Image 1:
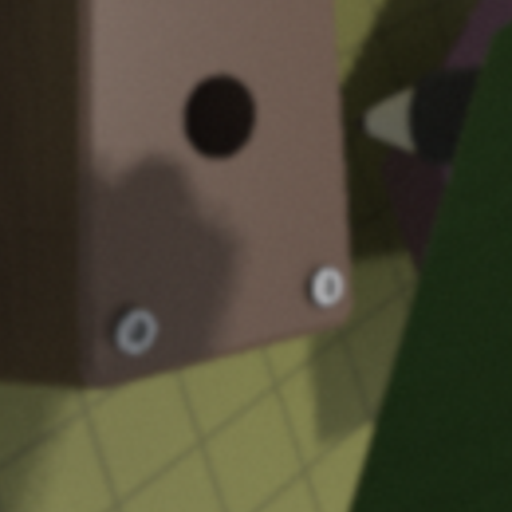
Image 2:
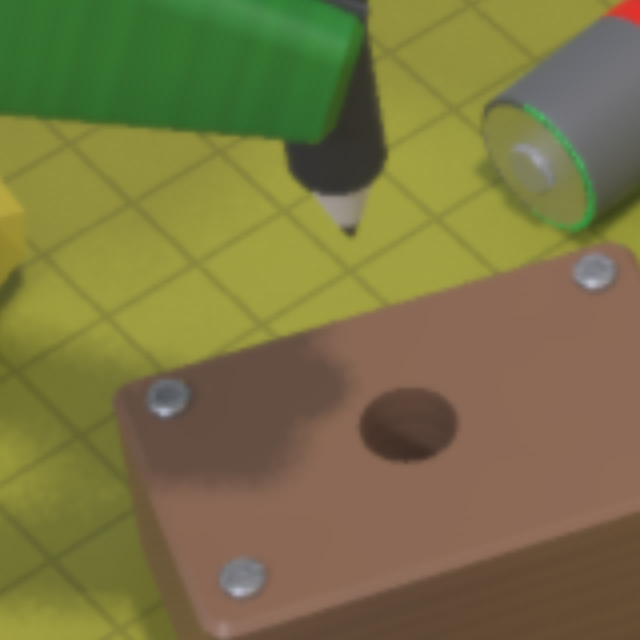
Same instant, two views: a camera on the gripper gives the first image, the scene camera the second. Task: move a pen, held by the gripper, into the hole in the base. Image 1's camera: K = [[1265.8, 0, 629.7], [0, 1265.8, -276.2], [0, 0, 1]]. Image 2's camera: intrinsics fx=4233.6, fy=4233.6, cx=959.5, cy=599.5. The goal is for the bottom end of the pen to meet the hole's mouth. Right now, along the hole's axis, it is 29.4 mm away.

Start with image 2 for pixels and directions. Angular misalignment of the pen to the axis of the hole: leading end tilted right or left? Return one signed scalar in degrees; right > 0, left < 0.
2
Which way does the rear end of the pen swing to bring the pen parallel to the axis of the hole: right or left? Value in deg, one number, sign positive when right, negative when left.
2
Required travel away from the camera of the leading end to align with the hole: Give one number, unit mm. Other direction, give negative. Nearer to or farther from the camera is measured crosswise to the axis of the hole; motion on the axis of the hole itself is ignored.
-0.8
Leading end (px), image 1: (356, 122)
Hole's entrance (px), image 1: (220, 116)
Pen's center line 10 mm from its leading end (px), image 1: (421, 118)
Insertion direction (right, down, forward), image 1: [-0.75, 0.28, 0.60]
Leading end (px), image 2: (350, 233)
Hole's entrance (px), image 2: (408, 424)
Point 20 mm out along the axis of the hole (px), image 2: (394, 298)
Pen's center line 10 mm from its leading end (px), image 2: (340, 173)
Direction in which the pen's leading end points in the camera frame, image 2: [-0.02, 0.52, 0.85]
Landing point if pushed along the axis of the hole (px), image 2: (374, 422)
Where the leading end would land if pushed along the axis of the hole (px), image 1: (209, 144)
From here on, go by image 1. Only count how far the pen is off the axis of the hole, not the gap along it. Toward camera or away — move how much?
1.8 mm away from the camera.
